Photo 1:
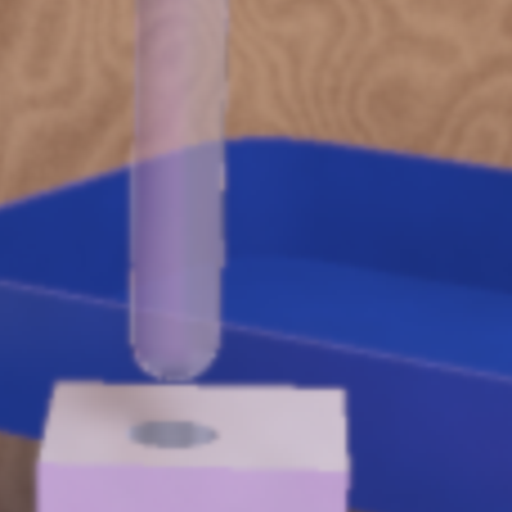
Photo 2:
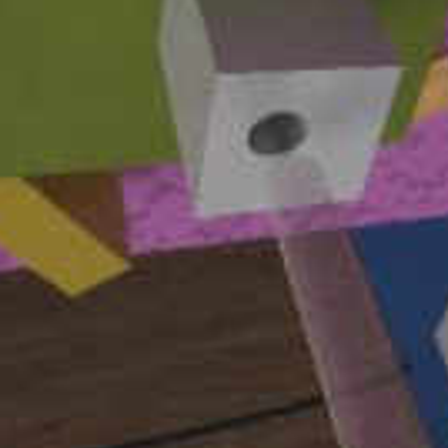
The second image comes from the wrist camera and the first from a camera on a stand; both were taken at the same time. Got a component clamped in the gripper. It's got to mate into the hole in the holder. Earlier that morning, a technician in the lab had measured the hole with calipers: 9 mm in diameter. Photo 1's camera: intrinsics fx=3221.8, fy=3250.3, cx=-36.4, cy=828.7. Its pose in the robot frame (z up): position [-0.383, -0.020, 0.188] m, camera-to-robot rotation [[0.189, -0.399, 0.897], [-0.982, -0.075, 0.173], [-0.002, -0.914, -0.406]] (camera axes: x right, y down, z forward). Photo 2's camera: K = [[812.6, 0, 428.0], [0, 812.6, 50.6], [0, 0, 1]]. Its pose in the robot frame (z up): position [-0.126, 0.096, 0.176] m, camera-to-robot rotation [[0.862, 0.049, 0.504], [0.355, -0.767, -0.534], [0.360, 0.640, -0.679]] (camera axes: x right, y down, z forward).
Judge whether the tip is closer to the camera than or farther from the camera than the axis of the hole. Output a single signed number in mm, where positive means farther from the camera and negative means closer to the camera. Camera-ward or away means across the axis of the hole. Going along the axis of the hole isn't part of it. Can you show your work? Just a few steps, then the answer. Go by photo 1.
Photo 1: tip at (173, 378), hole at (171, 434)
Photo 2: tip at (287, 163), hole at (277, 134)
Let g be the gap along the axis, d the offset away from photo 1's camera, and s the offset to the right in photo 1
s ≈ 0.1 mm
In photo 1 it looks 5.3 mm out along the axis: 0.96 g + 0.29 d = 5.3
In photo 2 it looks 0.1 mm across the axis (right is positive): 0.94 d - 0.34 s = 0.1
Solving: g = 5.5 mm, d = 0.1 mm
Answer: 0.1
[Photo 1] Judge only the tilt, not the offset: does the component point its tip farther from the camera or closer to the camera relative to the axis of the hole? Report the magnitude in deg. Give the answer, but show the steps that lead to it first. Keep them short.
Tip at (173, 378)
30 mm back along its center line: (181, 58)
If it were straight, that would be at (181, 58)
The difference has a component of 0.4 px farther from the camera
At about 2.08 px/mm, that's 0.4 / 2.08 = 0.2 mm
Its back end leans asin(0.2 / 30) = 0° that way
Answer: 0 degrees
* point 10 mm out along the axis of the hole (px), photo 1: (174, 332)
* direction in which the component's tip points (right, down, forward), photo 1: [0.00, 0.92, 0.40]
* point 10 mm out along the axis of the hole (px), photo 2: (295, 187)
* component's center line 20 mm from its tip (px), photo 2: (328, 282)
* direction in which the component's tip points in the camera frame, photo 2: [-0.37, -0.64, 0.68]
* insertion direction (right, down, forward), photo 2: [-0.36, -0.64, 0.68]
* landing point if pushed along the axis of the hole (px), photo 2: (278, 135)
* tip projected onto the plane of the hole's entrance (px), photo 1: (172, 434)
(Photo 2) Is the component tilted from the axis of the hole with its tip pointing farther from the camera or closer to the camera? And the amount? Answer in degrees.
0 degrees
